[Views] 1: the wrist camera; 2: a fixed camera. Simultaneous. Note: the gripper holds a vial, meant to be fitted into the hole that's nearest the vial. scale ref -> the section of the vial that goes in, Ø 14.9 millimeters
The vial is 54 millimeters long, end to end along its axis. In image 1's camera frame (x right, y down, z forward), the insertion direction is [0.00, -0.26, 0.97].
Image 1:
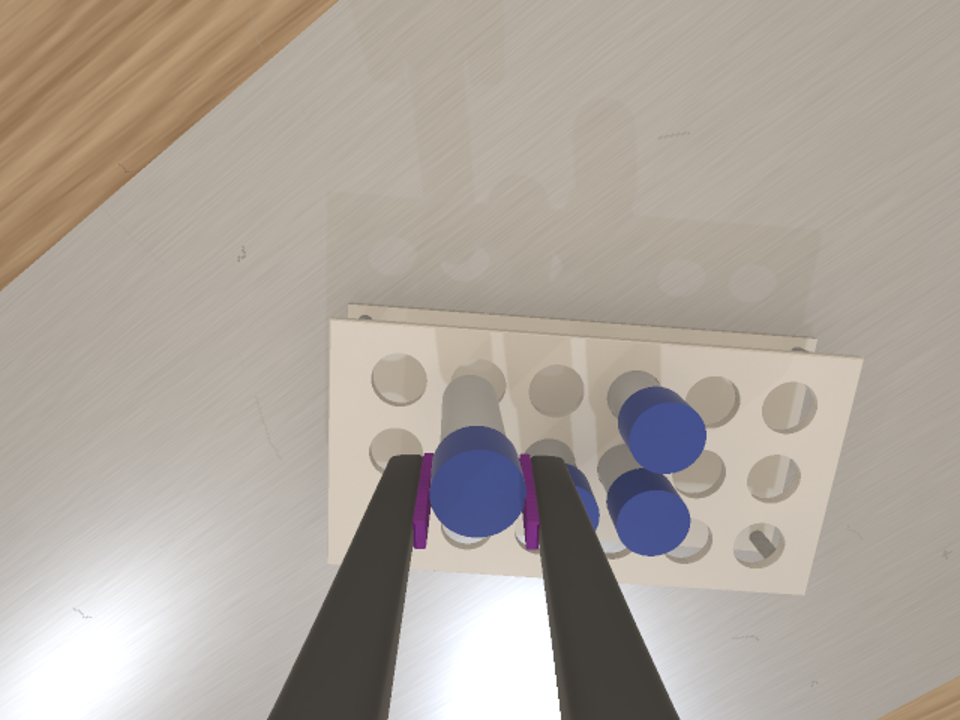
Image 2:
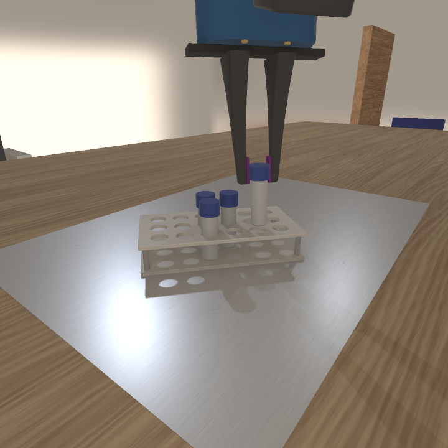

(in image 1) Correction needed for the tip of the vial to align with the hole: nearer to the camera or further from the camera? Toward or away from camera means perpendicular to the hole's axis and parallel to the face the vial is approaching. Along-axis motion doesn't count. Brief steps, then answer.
Image 1: tip at (469, 399), hole at (478, 385)
Image 2: tip at (258, 223), hole at (257, 229)
Let g be the gap along the axis, d the offset away from image 1's camera, and s the offset to the right in image 1
s ≈ -2.2 mm
In image 1 it looks 3.8 mm out along the axis: 0.3 g + 0.95 d + 0.02 s = 3.8
In image 2 it looks 5.9 mm out along the axis: 0.92 g + 0.36 d - 0.14 s = 5.9
Solving: g = 5.1 mm, d = 2.4 mm
Final answer: nearer

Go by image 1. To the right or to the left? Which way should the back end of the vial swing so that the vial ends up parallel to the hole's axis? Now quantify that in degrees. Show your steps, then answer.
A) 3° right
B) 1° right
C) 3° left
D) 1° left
Tip at (469, 399)
50 mm back along its center line: (477, 484)
If it were straight, that would be at (465, 484)
The difference has a component of 11.7 px to the right
At about 5.25 px/mm, that's 11.7 / 5.25 = 2.2 mm
Its back end leans asin(2.2 / 50) = 3° that way, so its tip points to the left
Final answer: C

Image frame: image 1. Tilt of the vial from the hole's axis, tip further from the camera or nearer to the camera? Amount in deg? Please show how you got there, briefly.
Tip at (469, 399)
50 mm back along its center line: (477, 484)
If it were straight, that would be at (465, 484)
The difference has a component of 0.6 px nearer to the camera
At about 4.79 px/mm, that's 0.6 / 4.79 = 0.1 mm
Its back end leans asin(0.1 / 50) = 0° that way
Final answer: 0°
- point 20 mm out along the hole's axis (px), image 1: (478, 410)
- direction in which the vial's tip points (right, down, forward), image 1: [-0.05, -0.26, 0.97]
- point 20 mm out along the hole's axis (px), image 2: (258, 209)
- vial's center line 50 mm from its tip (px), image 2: (259, 169)
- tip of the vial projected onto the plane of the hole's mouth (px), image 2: (258, 228)
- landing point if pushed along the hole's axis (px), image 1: (469, 394)
